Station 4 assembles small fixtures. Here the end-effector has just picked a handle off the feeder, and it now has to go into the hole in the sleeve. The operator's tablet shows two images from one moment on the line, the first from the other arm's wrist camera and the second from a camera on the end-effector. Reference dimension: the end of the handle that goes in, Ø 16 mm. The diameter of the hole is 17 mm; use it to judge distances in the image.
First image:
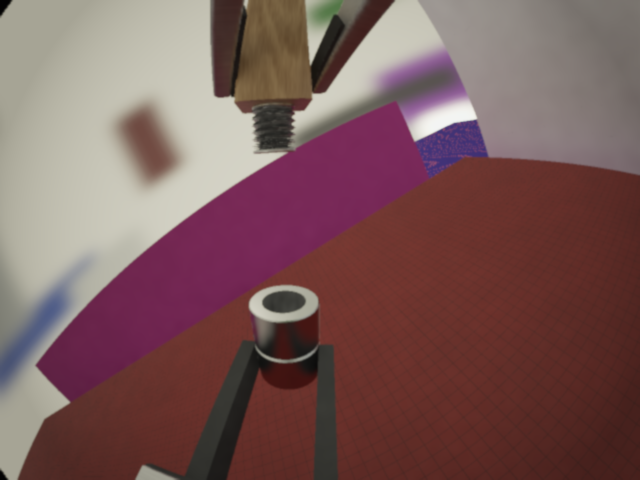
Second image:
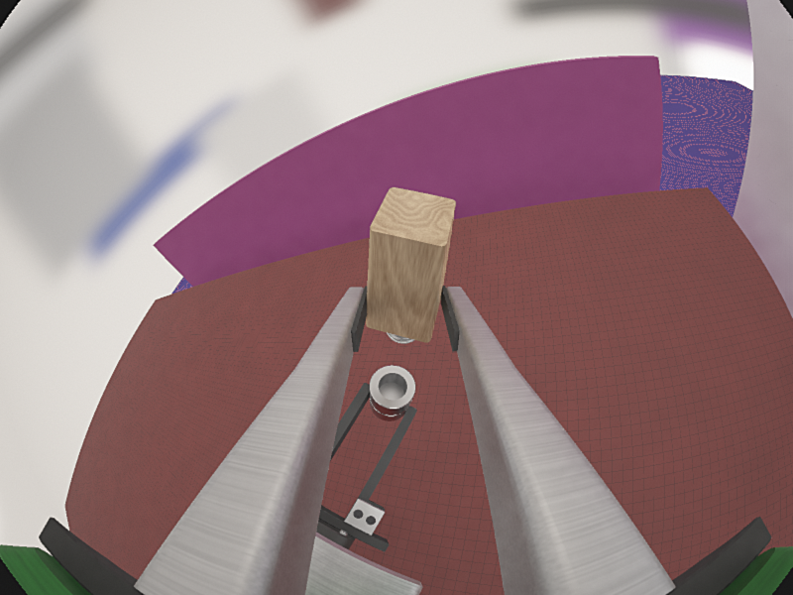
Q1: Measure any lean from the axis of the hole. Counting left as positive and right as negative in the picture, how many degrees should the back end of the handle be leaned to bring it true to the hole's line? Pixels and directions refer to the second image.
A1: -2.4°

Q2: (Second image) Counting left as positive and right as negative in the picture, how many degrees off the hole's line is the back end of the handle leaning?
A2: 2.4°

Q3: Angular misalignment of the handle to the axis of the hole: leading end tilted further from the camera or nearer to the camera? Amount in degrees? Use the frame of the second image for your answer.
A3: Further, 2.8°

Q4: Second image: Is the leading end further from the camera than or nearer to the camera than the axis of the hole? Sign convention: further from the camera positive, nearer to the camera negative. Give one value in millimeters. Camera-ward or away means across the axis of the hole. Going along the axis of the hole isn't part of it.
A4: 8

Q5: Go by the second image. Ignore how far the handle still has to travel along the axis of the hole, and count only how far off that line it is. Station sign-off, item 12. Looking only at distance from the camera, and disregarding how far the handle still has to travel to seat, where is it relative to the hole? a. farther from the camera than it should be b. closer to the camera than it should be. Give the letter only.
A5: a

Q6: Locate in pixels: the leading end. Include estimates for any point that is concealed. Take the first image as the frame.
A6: (274, 152)

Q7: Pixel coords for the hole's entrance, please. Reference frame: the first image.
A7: (283, 301)

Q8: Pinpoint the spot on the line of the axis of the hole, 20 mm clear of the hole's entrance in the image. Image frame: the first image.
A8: (281, 251)

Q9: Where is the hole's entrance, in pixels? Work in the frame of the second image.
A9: (392, 386)

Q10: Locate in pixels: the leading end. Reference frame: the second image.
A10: (403, 327)

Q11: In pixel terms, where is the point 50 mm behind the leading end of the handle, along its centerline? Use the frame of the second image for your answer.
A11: (411, 249)

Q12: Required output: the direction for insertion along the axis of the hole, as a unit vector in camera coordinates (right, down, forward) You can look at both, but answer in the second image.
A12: [-0.09, 0.59, 0.80]

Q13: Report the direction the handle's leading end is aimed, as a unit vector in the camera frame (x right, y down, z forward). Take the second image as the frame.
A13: [-0.04, 0.56, 0.83]

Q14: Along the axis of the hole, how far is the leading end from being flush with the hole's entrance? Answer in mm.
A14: 54 mm

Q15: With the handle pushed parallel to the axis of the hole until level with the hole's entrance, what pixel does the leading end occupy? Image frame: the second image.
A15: (393, 372)

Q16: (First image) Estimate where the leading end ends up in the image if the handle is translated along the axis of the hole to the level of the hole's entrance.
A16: (278, 291)

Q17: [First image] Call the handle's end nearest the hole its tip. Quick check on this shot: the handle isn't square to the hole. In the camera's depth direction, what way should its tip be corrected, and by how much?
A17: Toward the camera, 3.0°

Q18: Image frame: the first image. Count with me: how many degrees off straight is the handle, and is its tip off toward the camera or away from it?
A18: 3.0 degrees, away from the camera.
